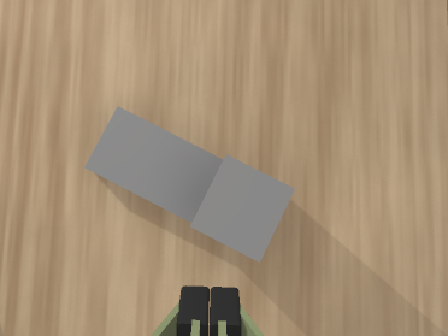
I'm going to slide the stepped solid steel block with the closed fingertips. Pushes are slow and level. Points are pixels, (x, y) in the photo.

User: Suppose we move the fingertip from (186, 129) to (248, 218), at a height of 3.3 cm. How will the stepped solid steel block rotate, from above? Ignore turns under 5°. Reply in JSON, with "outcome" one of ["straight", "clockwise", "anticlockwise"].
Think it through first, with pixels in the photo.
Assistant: In the photo, it goes mostly down.
The center of mass is at (209, 191).
The push's line passes right of the center of mass.
Pushing down, right of the center of mass, turns it clockwise.
Answer: {"outcome": "clockwise"}
